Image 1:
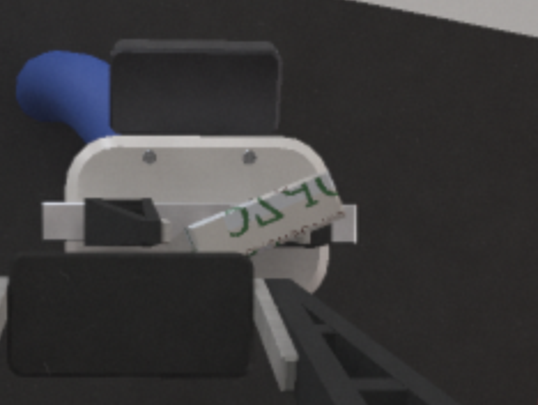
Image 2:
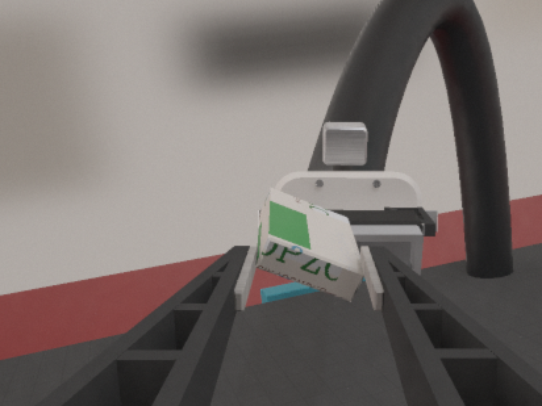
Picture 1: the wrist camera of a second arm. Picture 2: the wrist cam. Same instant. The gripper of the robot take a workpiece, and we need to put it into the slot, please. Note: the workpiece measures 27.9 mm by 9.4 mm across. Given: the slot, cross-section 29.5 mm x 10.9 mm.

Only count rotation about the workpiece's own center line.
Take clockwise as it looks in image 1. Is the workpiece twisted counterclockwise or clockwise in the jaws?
counterclockwise

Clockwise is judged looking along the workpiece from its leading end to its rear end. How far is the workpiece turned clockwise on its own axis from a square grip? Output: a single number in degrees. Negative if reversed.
-23

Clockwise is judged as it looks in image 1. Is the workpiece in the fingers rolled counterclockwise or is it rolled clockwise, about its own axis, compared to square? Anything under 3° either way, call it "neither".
counterclockwise

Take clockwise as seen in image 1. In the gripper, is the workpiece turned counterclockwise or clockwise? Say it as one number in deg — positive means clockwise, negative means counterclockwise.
-23

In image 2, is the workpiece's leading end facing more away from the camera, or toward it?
away
